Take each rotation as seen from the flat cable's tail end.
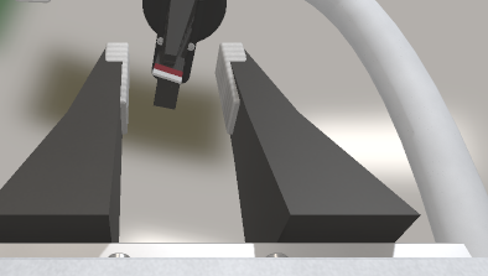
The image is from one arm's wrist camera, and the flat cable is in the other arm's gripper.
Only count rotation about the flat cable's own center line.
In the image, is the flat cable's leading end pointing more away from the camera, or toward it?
toward
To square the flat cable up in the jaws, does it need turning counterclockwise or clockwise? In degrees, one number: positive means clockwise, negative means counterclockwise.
8
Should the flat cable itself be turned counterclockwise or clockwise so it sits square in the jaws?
clockwise
